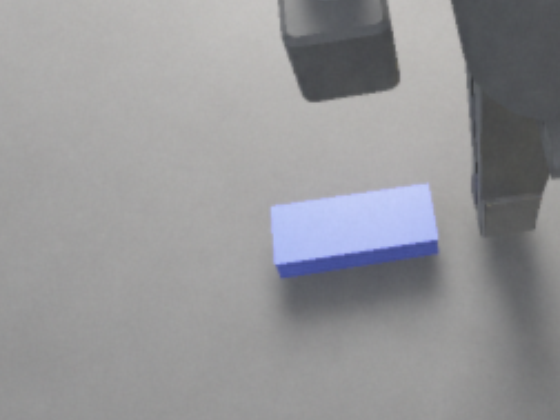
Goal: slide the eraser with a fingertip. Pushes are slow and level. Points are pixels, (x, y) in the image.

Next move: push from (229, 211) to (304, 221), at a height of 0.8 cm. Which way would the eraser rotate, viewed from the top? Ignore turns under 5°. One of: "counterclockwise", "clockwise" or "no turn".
no turn
